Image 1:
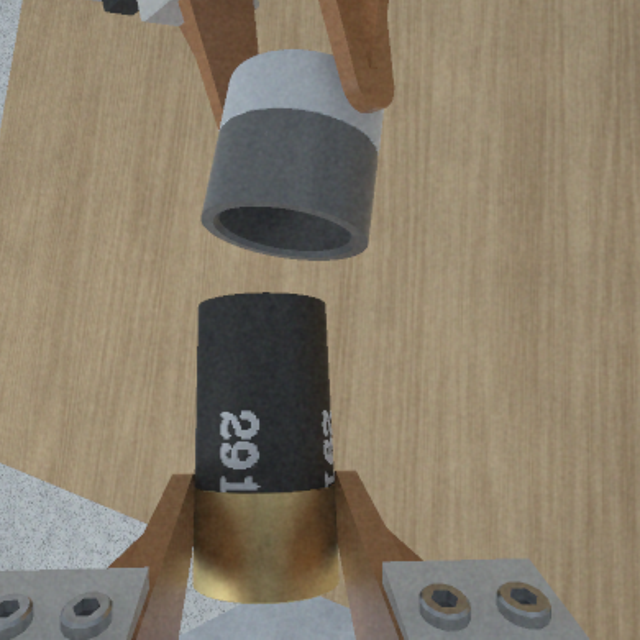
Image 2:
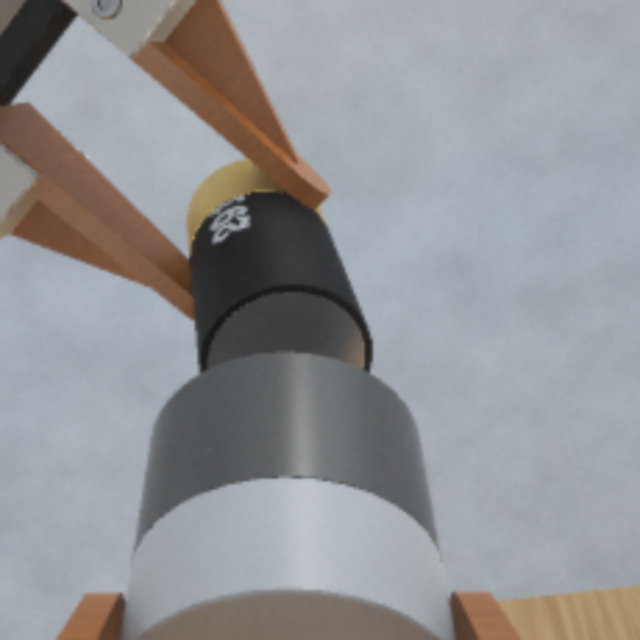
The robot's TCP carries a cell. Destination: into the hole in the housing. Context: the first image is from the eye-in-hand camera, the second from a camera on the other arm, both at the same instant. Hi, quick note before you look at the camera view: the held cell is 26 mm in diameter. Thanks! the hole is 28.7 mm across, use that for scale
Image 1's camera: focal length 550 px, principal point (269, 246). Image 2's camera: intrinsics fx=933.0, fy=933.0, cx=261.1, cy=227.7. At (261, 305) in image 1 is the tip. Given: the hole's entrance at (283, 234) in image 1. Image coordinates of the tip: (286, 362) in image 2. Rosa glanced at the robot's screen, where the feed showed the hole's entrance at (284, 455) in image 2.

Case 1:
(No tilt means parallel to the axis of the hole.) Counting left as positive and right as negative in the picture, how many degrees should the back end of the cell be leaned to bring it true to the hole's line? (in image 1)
10.3°
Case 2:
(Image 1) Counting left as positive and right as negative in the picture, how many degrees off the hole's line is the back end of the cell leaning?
-10.3°
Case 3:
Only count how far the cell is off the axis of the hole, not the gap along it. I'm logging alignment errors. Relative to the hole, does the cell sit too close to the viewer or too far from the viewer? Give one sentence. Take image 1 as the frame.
It sits too close to the viewer.
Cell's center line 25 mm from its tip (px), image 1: (263, 433)
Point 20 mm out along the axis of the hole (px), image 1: (268, 326)
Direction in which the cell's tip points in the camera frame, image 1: [-0.02, -0.95, 0.30]
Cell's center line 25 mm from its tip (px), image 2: (267, 281)
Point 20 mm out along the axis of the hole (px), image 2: (283, 356)
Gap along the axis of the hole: 16.1 mm
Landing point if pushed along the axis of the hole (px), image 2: (288, 443)
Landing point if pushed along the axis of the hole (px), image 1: (274, 231)
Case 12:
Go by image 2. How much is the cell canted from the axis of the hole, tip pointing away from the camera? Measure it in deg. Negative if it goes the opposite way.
-7.6
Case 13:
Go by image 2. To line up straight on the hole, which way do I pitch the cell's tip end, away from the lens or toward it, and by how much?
Away from the lens, 7.6°
